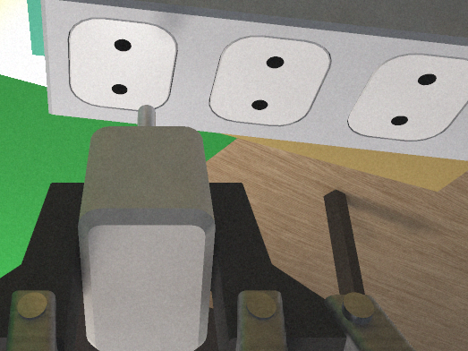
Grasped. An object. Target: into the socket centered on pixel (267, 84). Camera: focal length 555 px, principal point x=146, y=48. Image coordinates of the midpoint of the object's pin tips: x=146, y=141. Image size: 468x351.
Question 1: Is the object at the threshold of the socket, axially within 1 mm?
no
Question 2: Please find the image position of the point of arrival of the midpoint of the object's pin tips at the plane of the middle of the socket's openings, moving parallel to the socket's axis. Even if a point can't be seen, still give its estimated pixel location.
x=153, y=66
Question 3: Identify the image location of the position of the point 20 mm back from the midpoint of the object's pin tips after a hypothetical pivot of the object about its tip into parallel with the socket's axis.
x=139, y=213
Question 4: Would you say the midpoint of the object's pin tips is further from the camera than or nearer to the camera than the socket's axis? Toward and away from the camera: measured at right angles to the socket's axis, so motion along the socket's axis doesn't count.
nearer
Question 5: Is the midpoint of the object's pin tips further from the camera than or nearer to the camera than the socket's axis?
nearer
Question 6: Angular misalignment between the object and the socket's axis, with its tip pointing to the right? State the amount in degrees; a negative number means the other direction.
-6
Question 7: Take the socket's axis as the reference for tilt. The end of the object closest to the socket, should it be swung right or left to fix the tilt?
It should be swung right.
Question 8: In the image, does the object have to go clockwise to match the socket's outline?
Yes.
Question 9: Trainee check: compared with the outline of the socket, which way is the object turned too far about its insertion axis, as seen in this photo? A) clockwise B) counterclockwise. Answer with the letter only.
B
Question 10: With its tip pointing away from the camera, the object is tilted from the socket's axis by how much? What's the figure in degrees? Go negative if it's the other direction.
17
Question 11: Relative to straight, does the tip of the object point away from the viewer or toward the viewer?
away
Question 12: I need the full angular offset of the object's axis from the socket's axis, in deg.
18
